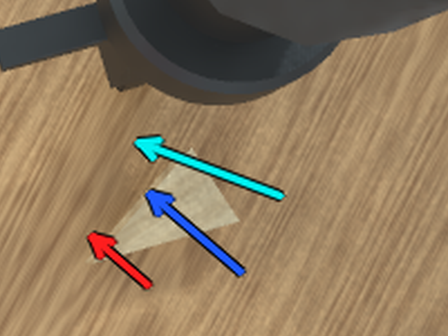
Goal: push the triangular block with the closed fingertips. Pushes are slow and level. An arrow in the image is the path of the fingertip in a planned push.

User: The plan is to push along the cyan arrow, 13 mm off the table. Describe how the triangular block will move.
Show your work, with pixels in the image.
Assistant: The push goes from [280, 195] to [139, 142].
In the image, it goes mostly left.
The center of mass is at [167, 211].
The push's line passes above the center of mass.
Pushing left, above the center of mass, turns it counterclockwise.
Answer: It slides, and turns counterclockwise by about 35° (seen from above).
